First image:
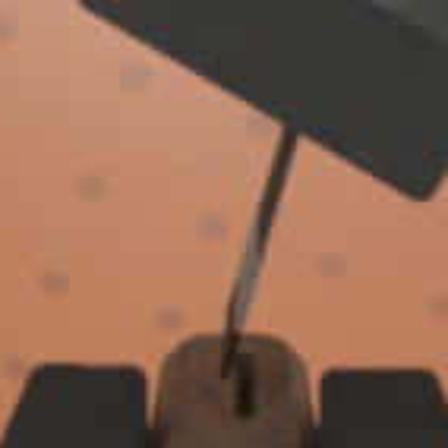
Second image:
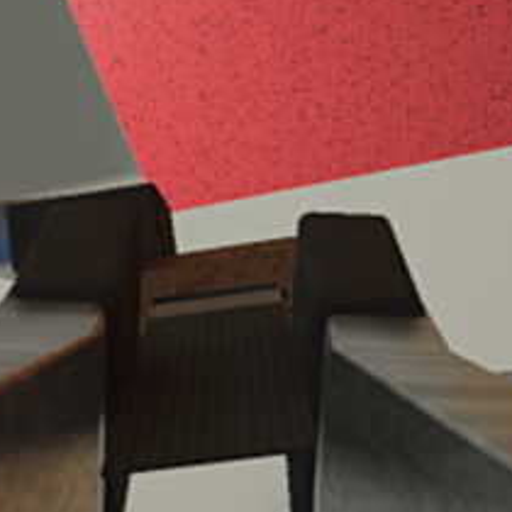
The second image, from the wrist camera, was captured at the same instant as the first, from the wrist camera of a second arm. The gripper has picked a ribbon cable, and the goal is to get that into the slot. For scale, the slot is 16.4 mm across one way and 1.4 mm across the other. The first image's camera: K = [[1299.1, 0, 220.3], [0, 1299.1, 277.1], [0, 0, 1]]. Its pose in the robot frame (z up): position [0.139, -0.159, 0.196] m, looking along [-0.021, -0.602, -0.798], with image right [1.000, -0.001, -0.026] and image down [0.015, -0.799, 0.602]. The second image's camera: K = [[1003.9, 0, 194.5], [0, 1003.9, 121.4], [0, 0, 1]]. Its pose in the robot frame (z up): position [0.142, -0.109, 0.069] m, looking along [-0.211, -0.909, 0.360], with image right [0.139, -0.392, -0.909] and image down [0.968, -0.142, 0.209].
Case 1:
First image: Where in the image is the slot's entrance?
x=245, y=381
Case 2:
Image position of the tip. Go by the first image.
x=226, y=343
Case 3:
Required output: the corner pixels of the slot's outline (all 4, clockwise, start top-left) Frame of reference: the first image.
x=236, y=349, x=252, y=350, x=255, y=417, x=236, y=417
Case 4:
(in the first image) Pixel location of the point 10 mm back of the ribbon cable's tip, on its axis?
x=261, y=228
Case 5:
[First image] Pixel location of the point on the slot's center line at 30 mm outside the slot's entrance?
x=250, y=5
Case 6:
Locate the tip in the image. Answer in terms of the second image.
x=215, y=292
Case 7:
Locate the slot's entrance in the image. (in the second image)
x=223, y=304
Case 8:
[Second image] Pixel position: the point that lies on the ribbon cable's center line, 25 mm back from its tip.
x=213, y=349
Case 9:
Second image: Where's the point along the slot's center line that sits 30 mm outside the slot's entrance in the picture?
x=226, y=295
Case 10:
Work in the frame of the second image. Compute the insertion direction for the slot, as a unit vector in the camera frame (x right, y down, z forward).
[0.02, 0.21, 0.98]
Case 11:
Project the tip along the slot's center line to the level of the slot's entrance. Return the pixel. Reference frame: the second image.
x=215, y=293
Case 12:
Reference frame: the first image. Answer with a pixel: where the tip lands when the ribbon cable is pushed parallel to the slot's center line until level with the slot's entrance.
x=226, y=383
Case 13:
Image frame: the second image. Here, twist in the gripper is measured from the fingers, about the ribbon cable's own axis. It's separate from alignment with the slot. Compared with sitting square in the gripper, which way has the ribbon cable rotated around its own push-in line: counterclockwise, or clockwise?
It has rotated counterclockwise, by 10.3 degrees.
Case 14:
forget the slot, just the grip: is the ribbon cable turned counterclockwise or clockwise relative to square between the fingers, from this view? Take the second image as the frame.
counterclockwise
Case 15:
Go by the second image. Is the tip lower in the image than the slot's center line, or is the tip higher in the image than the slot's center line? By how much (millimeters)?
1.4 mm higher
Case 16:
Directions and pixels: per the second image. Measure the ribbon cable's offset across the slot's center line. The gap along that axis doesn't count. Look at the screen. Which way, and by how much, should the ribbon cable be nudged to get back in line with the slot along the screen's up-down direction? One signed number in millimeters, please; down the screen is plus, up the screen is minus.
+1.4 mm
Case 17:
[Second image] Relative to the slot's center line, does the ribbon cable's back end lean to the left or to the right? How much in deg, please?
0.7° left
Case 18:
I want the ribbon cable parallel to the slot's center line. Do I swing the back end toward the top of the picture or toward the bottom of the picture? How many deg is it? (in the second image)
15.4° up
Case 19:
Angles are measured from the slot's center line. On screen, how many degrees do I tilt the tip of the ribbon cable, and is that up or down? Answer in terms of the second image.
15.4°, down
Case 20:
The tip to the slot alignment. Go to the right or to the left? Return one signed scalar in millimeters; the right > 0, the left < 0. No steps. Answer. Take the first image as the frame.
1.5
